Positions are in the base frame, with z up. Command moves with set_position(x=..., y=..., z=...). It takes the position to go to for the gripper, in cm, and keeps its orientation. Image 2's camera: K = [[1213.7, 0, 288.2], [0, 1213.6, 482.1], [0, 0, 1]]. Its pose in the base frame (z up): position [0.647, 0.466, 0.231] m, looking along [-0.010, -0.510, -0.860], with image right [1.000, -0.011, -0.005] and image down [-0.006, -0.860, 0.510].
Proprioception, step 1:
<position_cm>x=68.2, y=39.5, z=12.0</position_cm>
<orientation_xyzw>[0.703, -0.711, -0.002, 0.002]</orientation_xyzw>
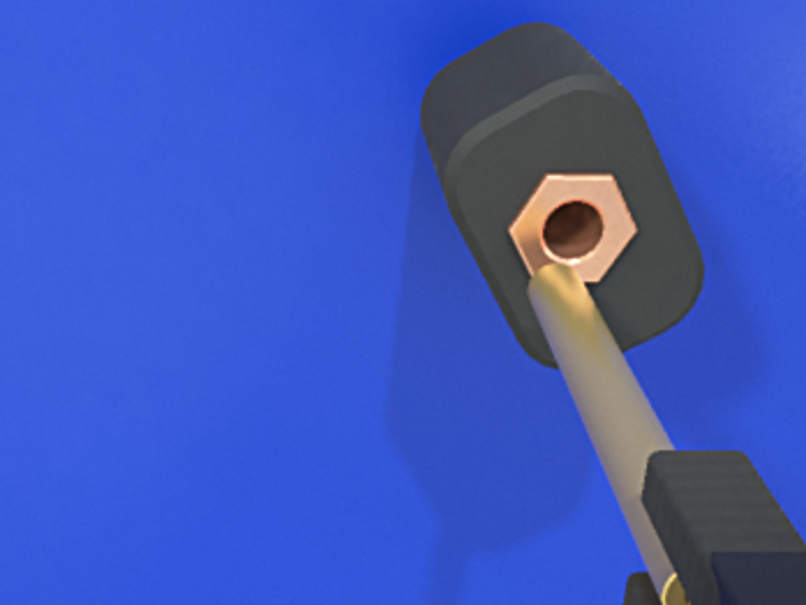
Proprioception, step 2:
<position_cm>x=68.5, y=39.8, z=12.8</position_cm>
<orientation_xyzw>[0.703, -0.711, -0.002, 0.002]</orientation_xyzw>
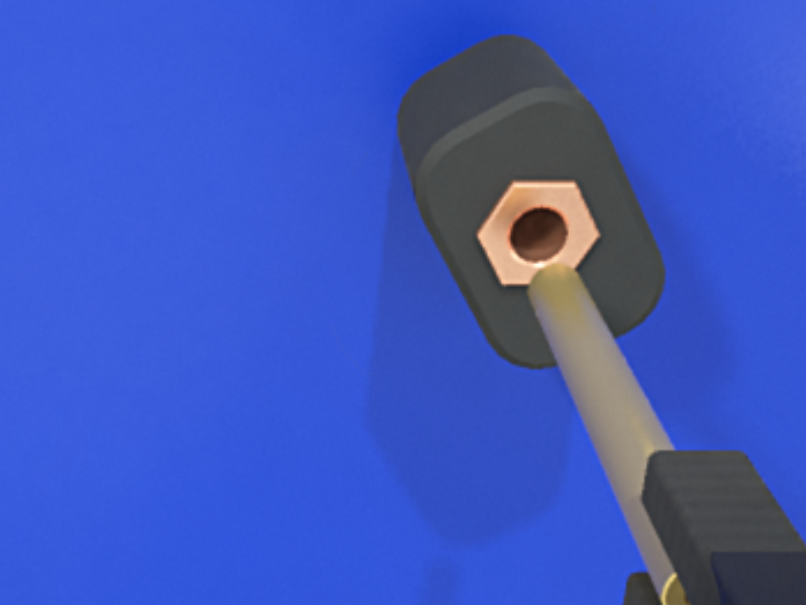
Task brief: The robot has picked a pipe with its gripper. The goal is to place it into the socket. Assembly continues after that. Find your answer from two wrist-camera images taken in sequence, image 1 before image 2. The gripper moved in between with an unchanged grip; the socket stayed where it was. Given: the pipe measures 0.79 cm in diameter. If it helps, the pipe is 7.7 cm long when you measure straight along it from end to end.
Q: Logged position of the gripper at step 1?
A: x=68.2, y=39.5, z=12.0

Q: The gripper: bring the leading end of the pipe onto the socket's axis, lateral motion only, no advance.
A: set_position(x=68.5, y=40.1, z=12.8)

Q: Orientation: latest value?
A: [0.703, -0.711, -0.002, 0.002]
